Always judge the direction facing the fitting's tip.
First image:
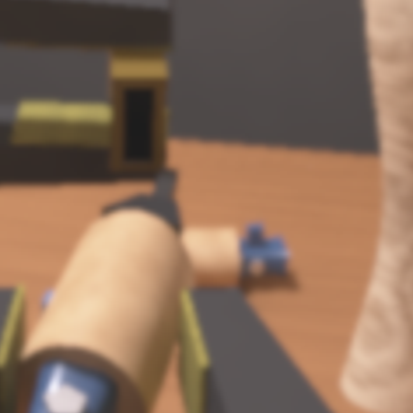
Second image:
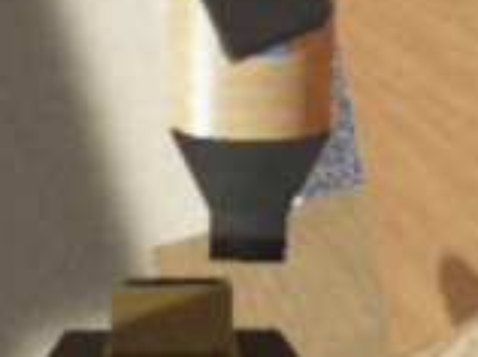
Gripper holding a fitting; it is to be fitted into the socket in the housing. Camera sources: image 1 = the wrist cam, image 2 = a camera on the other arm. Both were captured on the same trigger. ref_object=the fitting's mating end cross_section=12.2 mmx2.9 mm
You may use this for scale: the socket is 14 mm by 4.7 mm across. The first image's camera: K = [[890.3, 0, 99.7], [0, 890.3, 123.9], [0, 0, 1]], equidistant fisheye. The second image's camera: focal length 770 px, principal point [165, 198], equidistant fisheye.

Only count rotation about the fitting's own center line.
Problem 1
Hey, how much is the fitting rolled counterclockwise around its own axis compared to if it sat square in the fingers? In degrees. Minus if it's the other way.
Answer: 5

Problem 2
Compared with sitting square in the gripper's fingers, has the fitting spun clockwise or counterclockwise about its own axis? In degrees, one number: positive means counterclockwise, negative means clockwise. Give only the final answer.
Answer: 5
